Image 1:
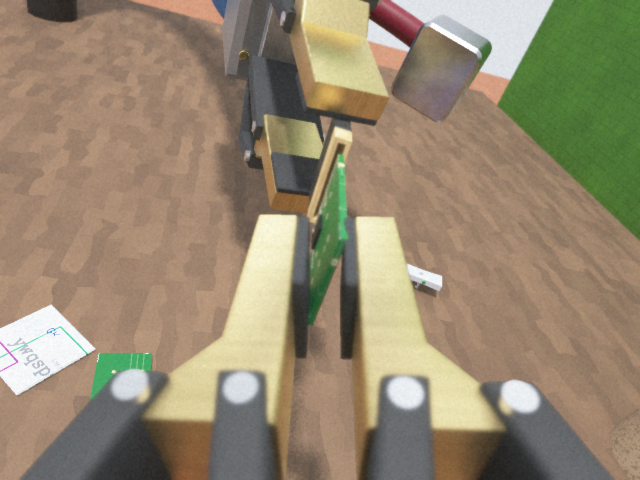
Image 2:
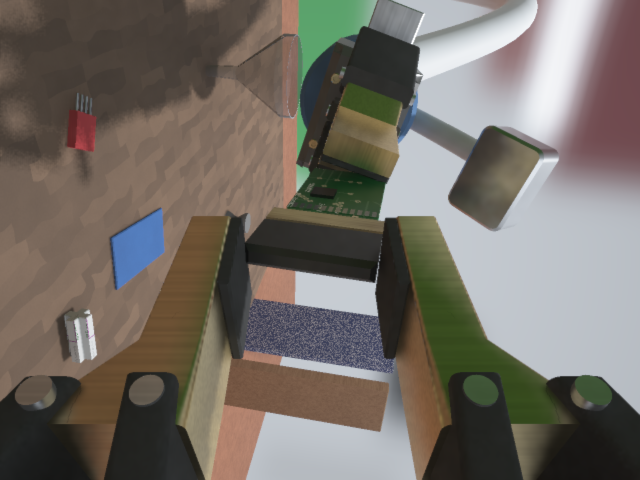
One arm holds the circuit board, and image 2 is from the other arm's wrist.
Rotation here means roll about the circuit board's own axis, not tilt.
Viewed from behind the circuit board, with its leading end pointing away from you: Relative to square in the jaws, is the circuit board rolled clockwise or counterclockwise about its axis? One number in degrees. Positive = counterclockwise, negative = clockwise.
-15.8
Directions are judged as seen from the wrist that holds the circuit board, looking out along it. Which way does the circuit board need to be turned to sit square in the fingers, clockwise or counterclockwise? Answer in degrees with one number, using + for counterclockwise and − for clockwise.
15.8
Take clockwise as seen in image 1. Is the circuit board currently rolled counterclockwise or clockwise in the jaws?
Clockwise
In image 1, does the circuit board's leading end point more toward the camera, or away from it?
Away
